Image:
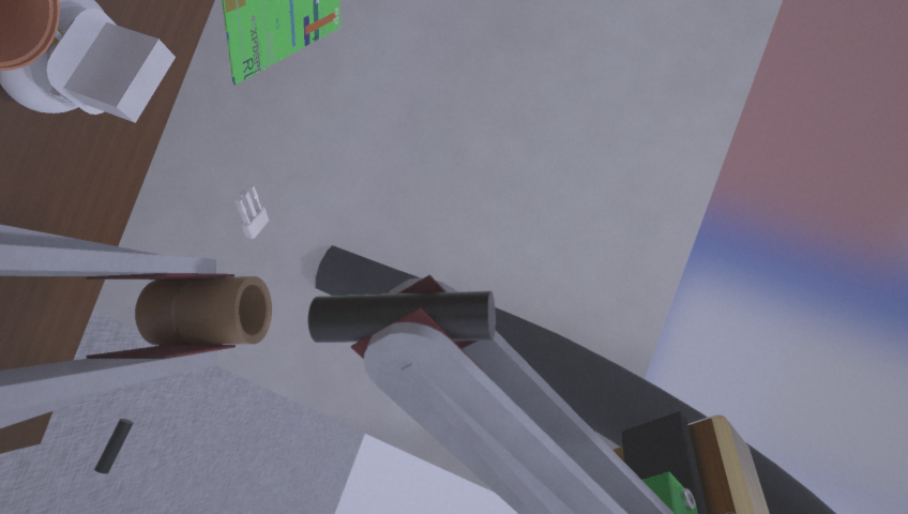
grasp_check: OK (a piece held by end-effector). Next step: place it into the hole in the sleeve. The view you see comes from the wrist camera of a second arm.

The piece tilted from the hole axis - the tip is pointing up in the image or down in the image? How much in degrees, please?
0.0 degrees
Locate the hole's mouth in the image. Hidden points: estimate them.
(254, 309)
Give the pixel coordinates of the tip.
(318, 319)
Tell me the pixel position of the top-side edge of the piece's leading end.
(318, 296)
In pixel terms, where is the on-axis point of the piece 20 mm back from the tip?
(409, 317)
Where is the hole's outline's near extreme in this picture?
(239, 310)
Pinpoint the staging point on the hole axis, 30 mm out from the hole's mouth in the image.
(386, 306)
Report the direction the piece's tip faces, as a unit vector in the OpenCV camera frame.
[-0.98, 0.04, 0.21]
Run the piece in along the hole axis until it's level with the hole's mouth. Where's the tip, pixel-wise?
(254, 320)
